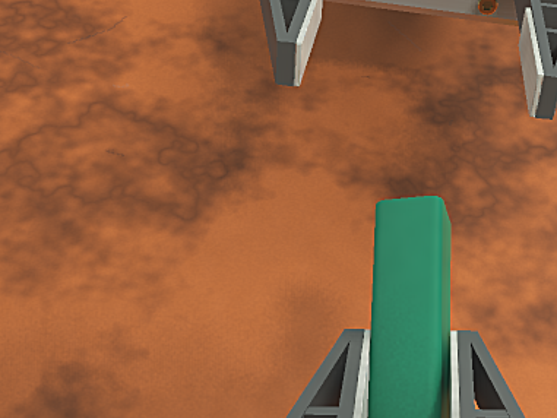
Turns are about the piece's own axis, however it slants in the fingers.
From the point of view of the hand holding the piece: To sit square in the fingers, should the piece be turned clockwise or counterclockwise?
Clockwise
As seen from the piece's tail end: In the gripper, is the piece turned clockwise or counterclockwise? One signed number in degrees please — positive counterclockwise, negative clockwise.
11
